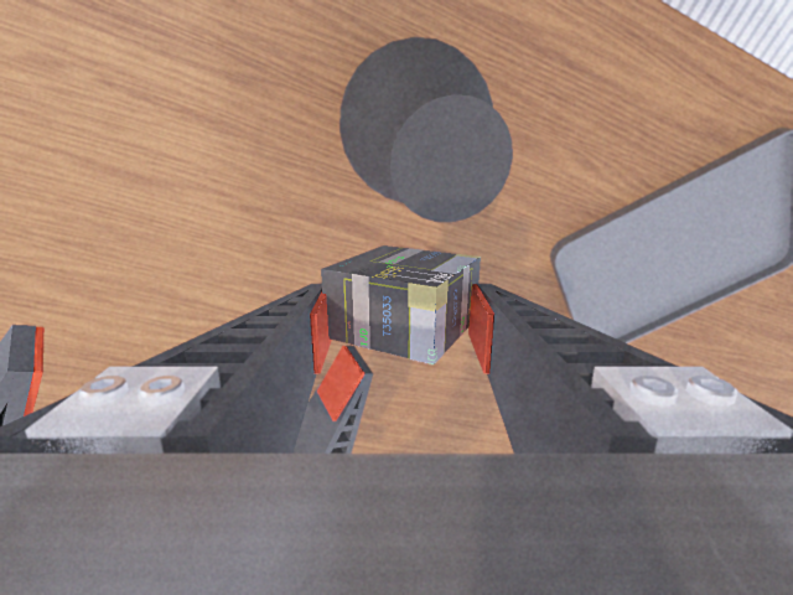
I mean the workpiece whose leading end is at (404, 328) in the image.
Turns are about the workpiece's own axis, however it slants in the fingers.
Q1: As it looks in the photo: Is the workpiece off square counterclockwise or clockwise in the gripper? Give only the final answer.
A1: clockwise

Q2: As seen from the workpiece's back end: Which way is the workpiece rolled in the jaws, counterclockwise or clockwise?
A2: clockwise

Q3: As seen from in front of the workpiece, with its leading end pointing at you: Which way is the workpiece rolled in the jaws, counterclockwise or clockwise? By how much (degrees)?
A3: counterclockwise, 28°

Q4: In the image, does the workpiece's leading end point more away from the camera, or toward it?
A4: away

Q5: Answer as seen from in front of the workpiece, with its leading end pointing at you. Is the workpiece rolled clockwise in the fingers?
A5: no
